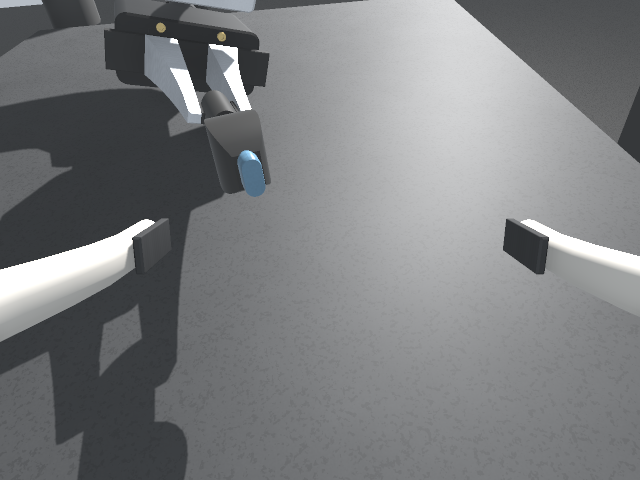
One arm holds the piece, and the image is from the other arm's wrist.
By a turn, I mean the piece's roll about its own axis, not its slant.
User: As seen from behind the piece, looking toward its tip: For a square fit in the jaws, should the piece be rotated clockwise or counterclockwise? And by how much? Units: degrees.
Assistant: Counterclockwise, 18°
